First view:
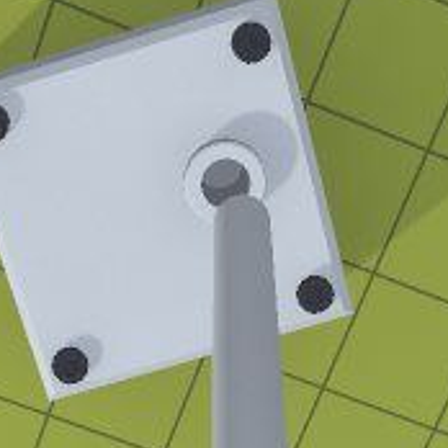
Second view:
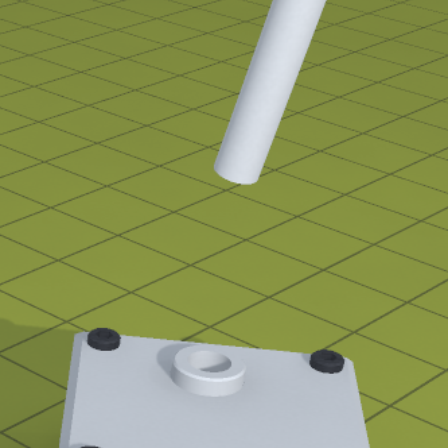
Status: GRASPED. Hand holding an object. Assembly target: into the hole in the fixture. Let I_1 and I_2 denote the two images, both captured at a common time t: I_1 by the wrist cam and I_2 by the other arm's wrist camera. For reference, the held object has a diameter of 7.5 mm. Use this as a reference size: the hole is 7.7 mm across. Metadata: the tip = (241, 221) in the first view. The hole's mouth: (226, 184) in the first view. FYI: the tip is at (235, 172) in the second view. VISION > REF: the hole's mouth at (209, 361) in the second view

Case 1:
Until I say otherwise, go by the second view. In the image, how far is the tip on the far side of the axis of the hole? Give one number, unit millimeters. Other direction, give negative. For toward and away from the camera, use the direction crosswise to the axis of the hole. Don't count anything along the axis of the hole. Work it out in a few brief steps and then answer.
Tip at (235, 172), hole at (209, 361)
Gap along the axis ≈ 34.9 mm
Pushed straight in, it lands at (206, 360)
Its miss has a component of 0.7 px away from the camera
Scale that way ≈ 2.68 px/mm
Offset = 0.7 / 2.68 = 0.3 mm
So: 0.3
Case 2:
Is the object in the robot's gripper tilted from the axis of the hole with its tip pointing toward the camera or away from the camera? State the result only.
away
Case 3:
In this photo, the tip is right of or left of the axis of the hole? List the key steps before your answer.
Tip at (235, 172), hole at (209, 361)
Gap along the axis ≈ 34.9 mm
Pushed straight in, it lands at (206, 360)
Its miss has a component of 3.5 px left
Scale that way ≈ 5.78 px/mm
Offset = 3.5 / 5.78 = 0.6 mm
So: left
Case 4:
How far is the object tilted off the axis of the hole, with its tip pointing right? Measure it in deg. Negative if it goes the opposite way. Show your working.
Tip at (235, 172)
20 mm back along its center line: (277, 58)
If it were straight, that would be at (255, 50)
The difference has a component of 23.6 px right
At about 6.59 px/mm, that's 23.6 / 6.59 = 3.6 mm
Its back end leans asin(3.6 / 20) = 10° that way, so its tip points left
So: -10
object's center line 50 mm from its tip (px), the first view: (248, 404)
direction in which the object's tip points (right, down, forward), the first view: [0.03, -0.56, 0.83]
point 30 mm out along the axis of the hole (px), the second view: (235, 201)
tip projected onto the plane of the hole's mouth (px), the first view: (226, 179)
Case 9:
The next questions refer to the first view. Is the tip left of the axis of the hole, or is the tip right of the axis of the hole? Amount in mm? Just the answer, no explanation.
right, 0.1 mm
